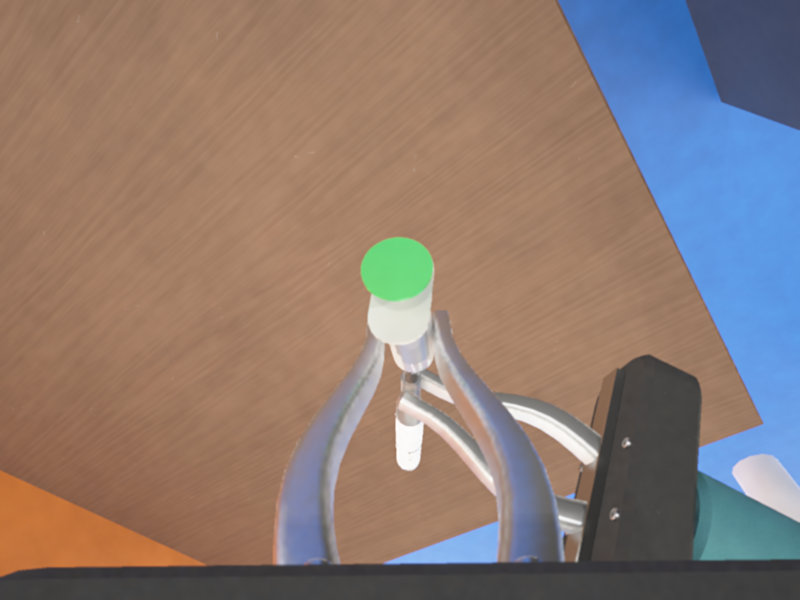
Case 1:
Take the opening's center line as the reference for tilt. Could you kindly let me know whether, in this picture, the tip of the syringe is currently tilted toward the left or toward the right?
The tip is tilted toward the right.
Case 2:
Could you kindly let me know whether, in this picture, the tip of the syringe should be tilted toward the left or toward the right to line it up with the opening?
The tip should be tilted toward the left.
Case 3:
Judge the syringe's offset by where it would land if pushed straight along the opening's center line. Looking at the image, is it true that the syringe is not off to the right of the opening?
No
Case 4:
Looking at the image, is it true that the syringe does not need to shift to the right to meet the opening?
Yes
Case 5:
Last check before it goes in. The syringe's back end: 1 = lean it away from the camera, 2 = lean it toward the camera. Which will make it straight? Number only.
1
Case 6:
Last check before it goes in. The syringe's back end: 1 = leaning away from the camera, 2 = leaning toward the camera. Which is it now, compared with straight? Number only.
2
